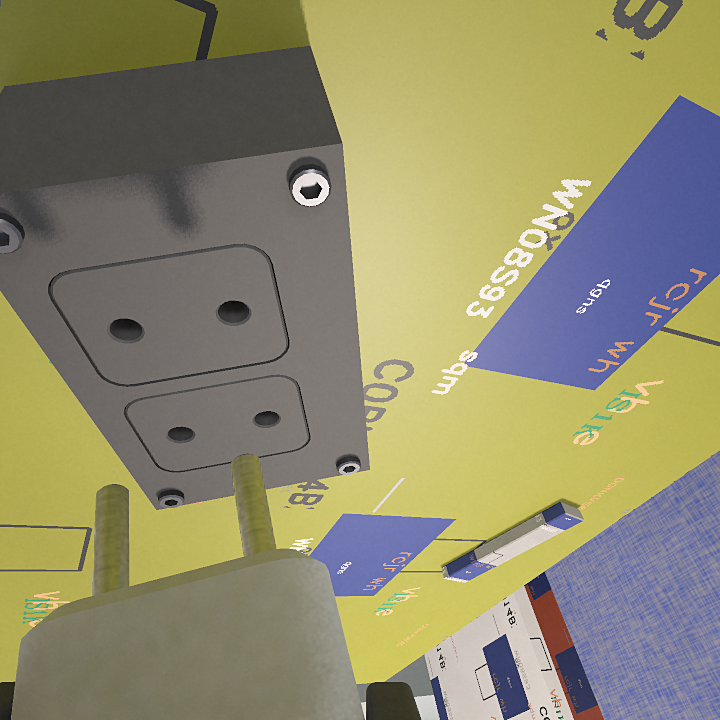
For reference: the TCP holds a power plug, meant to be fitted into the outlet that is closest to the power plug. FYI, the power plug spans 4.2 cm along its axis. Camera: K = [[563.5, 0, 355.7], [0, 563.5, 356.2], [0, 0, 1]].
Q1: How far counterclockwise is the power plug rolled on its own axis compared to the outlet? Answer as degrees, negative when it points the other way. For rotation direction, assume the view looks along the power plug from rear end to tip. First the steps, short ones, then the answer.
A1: Across its tip, its midline runs from (97, 494) to (258, 457)
Matched to the outlet, that would run from (99, 496) to (258, 454)
So it's rolled about 4° clockwise
Answer: -4
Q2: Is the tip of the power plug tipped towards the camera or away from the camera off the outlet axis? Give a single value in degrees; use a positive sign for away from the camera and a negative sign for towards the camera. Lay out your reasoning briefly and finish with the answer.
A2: If it were straight, the power plug would be seen about 58° from end-on
It's seen about 57° from end-on
Its rear end leans 58 - 57 = 1° towards the camera, so its tip points away from the camera
Answer: 1
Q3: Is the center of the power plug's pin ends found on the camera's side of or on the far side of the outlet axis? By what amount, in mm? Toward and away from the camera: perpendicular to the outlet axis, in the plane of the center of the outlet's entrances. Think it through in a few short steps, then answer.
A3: Tip at (180, 475), outlet at (180, 322)
Gap along the axis ≈ 29.4 mm
Pushed straight in, it lands at (185, 334)
Its miss has a component of 11.7 px away from the camera
Scale that way ≈ 4.0 px/mm
Offset = 11.7 / 4.0 = 2.9 mm
Answer: far side, 2.9 mm
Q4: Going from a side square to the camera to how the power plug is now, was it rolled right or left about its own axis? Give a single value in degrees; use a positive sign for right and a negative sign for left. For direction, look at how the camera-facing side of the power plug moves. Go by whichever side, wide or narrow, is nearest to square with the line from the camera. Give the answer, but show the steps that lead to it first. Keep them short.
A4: Across its tip, its midline runs from (97, 494) to (258, 457)
Square to the camera, that would run from (93, 486) to (259, 464)
So it's rolled about 11° left
Answer: -11
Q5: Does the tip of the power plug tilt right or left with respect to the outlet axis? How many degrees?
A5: left, 5°
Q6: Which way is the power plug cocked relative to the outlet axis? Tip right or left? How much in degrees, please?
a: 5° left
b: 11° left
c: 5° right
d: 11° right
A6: a
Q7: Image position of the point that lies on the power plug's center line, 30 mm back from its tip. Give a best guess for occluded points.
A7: (196, 701)
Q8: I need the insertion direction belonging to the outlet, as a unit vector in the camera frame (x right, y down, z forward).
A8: [-0.17, -0.73, 0.66]
